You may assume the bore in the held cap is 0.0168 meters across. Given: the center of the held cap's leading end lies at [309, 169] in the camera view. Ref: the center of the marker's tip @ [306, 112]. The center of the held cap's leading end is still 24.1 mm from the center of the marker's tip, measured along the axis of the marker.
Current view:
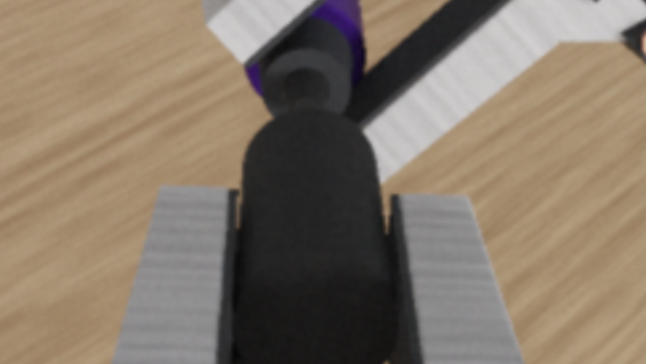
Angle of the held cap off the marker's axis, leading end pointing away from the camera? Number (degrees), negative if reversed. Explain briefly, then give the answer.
Leading end at [309, 169]
30 mm back along its center line: [314, 284]
If it were straight, that would be at [313, 287]
The difference has a component of 2.8 px towards the camera
At about 7.41 px/mm, that's 2.8 / 7.41 = 0.4 mm
Its rear end leans asin(0.4 / 30) = 1° that way, so its leading end points away from the camera
Final answer: 1
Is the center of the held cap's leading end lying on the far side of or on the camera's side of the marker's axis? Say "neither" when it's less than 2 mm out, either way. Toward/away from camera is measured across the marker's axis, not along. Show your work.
Leading end at [309, 169], marker at [306, 112]
Gap along the axis ≈ 24.1 mm
Pushed straight on, it lands at [307, 96]
Its miss has a component of 15.2 px towards the camera
Scale that way ≈ 5.95 px/mm
Offset = 15.2 / 5.95 = 2.6 mm
Final answer: Camera's side
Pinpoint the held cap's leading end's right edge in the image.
[377, 168]
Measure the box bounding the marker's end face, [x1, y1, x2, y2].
[291, 98, 321, 126]
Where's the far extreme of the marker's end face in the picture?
[306, 126]
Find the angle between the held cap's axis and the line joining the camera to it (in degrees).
27
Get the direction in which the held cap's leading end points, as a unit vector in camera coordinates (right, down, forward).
[0.01, -0.25, 0.97]
